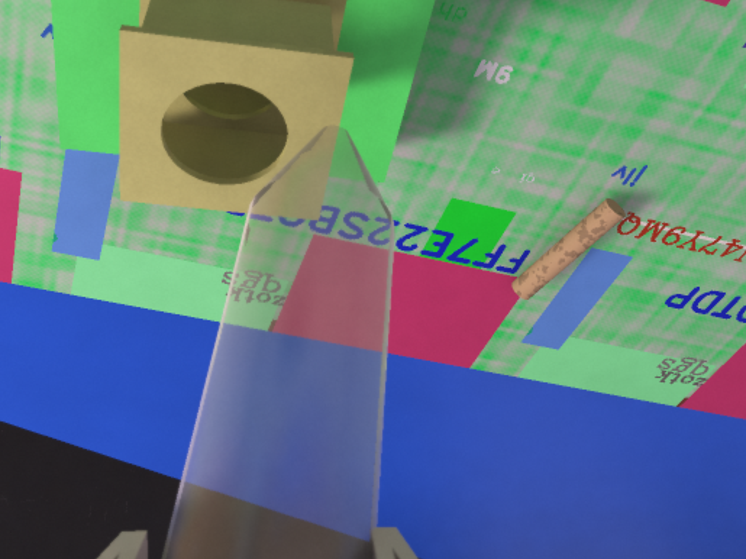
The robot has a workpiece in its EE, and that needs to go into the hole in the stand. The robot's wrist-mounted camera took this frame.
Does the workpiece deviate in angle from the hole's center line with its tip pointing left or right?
right

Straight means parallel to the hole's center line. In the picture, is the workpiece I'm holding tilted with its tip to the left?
No

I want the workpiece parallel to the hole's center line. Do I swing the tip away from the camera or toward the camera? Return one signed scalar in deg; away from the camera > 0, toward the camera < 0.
6

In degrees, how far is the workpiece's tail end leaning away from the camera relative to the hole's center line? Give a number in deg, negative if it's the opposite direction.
6

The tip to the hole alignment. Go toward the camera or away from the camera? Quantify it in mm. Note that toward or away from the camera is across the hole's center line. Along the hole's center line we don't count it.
away, 6.8 mm

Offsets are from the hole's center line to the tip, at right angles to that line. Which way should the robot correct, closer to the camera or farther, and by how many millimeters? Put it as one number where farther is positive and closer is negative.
+6.8 mm

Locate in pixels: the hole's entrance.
(224, 136)

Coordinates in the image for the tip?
(334, 137)

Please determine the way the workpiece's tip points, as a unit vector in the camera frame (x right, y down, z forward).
[0.14, -0.68, 0.72]

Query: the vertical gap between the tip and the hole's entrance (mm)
8.6 mm

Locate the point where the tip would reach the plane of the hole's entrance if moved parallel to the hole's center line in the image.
(332, 113)

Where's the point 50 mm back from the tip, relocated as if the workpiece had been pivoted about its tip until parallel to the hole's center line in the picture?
(348, 332)

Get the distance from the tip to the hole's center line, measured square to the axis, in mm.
24.2 mm
